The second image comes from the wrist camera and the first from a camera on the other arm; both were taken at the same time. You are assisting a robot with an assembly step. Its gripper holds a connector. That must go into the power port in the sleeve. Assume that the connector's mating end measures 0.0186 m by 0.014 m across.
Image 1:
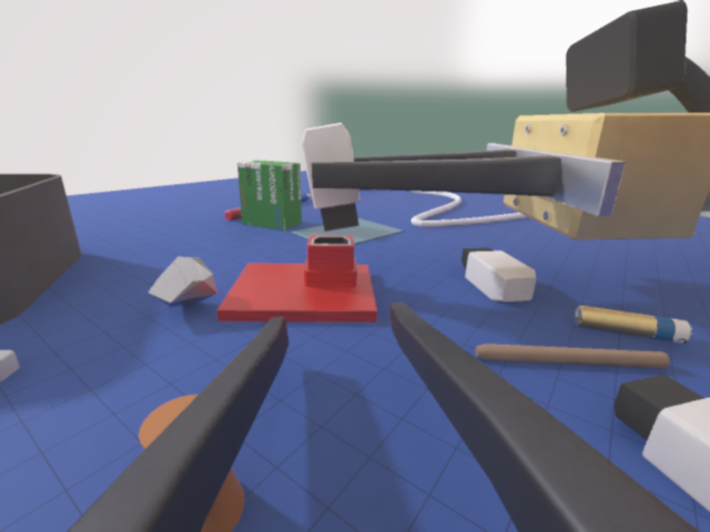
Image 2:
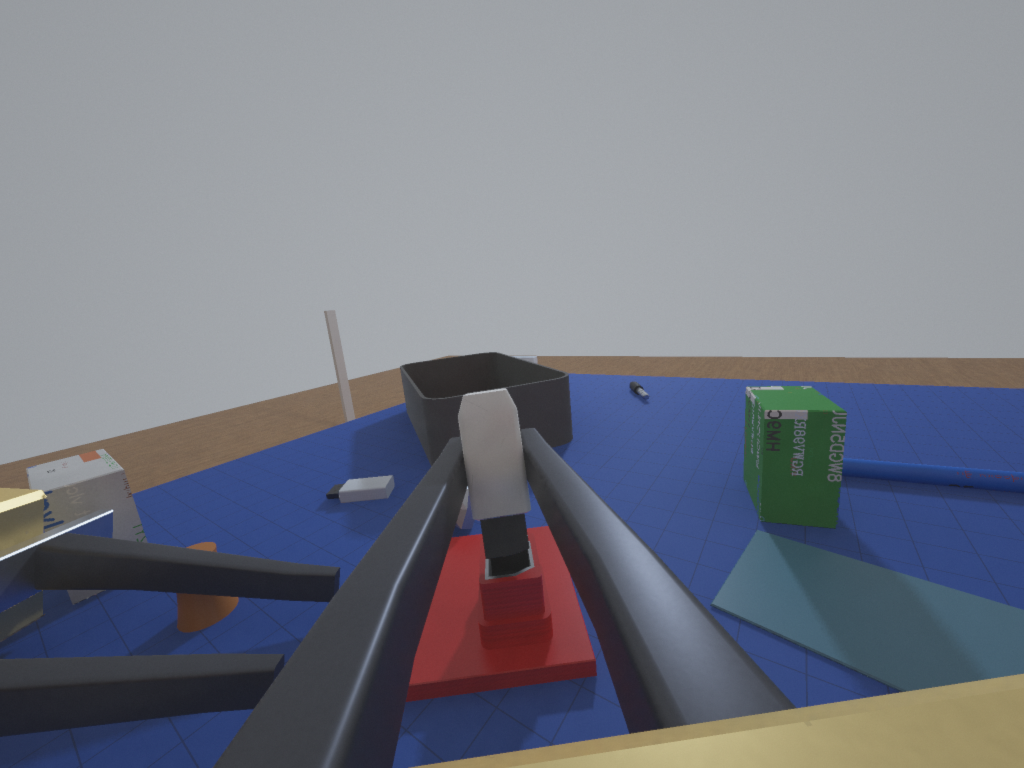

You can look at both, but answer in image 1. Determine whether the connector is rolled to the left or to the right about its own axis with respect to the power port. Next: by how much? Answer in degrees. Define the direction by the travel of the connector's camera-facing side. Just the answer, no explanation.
0.0°

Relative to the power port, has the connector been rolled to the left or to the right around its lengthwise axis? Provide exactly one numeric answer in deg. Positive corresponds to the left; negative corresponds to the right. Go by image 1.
0.0

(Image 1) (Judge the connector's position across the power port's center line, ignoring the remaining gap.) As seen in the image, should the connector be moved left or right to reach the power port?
Left

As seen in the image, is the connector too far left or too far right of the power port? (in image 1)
Too far right

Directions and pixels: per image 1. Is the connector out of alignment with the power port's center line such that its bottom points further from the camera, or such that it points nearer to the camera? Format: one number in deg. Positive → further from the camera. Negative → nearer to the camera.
+2.0

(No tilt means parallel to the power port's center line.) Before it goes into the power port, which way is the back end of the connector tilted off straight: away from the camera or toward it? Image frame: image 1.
The back end is tilted 2.0° toward the camera.

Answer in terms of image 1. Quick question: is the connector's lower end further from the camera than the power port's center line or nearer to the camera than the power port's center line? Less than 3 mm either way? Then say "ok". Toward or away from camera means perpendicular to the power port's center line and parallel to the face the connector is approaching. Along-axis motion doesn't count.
ok
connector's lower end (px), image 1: (341, 225)
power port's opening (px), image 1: (331, 240)
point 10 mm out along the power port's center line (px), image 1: (331, 222)
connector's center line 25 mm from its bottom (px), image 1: (333, 179)
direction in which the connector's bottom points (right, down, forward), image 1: [0.16, 0.90, 0.39]
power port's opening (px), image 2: (508, 556)
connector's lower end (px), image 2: (507, 543)
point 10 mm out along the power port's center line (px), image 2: (505, 530)
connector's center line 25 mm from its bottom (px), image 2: (496, 469)
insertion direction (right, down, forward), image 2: [0.10, 0.97, 0.21]
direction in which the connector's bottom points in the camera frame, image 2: [0.14, 0.99, 0.02]
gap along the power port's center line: 8.8 mm
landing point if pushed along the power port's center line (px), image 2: (509, 566)
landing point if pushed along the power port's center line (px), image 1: (341, 240)

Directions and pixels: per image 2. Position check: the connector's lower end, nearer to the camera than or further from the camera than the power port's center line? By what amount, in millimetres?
5.8 mm nearer

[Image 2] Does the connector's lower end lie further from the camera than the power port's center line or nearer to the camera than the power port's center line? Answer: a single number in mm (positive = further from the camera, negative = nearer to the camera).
-5.8

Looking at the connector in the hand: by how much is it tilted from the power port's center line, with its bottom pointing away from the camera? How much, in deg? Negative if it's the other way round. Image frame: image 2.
-11.1

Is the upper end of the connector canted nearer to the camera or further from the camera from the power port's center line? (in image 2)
further
